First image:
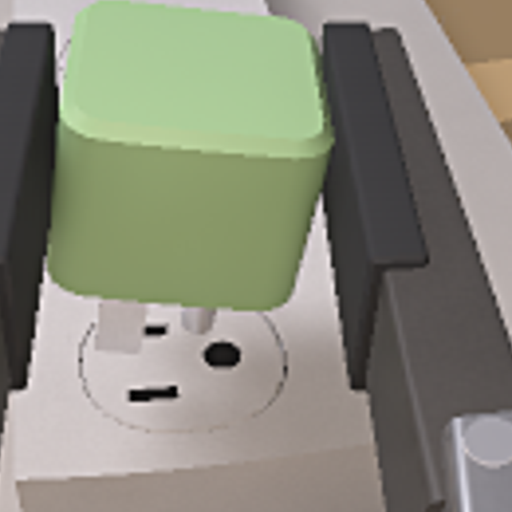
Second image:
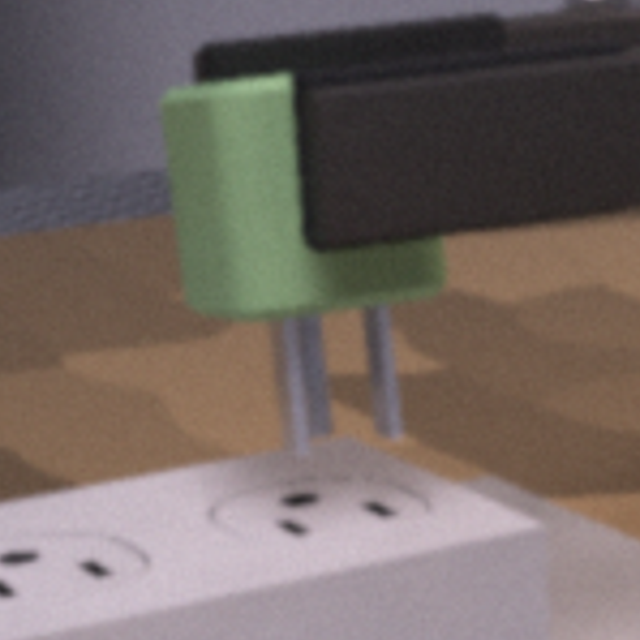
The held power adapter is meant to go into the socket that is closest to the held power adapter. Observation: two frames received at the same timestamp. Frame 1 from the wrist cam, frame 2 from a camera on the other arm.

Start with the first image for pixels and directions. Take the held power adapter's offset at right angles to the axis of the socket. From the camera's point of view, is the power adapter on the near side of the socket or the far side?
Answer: The near side.
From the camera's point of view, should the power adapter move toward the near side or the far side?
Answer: Toward the far side.
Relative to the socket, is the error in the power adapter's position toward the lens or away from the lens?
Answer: Toward the lens
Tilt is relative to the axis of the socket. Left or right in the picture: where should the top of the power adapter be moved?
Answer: Left
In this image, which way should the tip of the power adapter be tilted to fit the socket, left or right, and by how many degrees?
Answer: Right, 7 degrees
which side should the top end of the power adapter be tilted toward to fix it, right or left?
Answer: left
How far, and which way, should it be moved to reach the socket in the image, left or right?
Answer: 3.9 mm right
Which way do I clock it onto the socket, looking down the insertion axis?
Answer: Counterclockwise
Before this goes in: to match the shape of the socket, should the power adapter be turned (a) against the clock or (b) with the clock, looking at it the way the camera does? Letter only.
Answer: a
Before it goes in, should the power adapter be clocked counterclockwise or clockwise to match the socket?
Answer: counterclockwise
